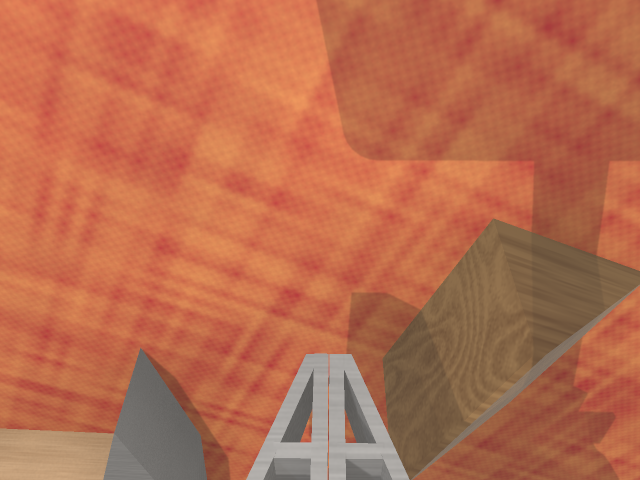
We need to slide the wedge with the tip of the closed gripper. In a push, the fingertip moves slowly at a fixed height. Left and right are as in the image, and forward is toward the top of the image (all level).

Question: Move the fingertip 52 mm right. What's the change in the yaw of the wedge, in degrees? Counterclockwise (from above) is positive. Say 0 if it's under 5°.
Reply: -40

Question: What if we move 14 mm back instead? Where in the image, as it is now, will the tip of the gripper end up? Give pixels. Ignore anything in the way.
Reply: [328, 409]

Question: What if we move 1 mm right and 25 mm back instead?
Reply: [333, 435]

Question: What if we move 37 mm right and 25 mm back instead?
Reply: [484, 437]

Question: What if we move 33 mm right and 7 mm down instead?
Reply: [482, 346]

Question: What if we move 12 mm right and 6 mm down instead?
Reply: [383, 349]
